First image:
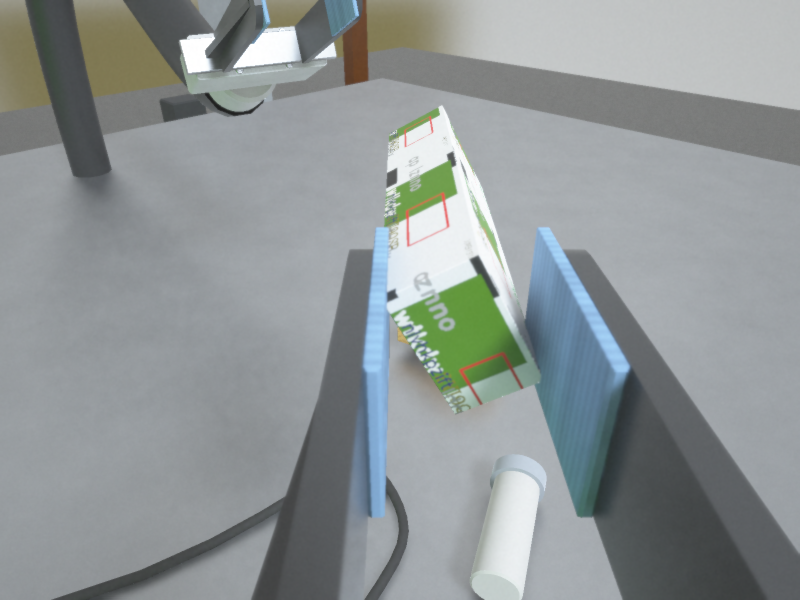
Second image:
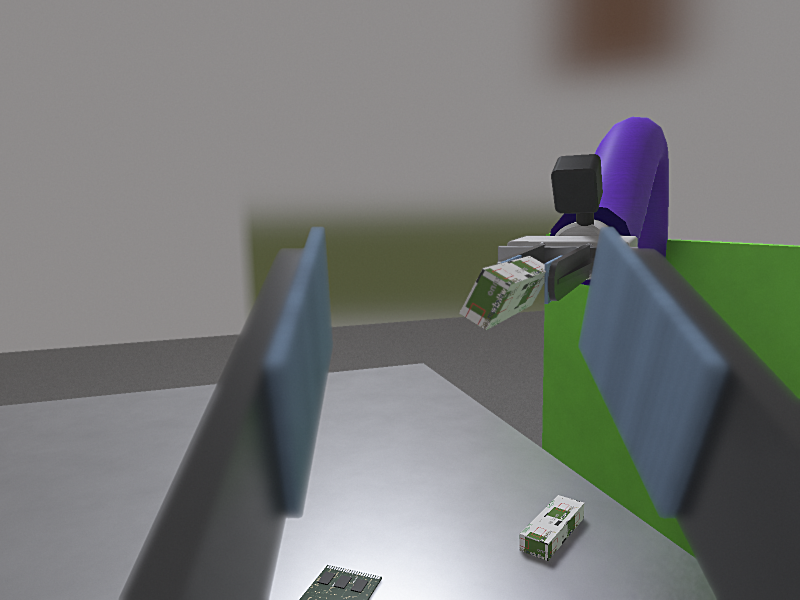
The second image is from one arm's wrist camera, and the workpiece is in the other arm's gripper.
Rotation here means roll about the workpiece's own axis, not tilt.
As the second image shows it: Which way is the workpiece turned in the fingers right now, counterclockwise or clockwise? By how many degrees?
Clockwise, 28°
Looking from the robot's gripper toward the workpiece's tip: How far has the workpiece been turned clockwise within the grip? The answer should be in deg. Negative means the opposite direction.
-28
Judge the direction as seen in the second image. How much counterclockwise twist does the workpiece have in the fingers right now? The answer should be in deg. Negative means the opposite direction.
-28
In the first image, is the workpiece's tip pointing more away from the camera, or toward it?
Away
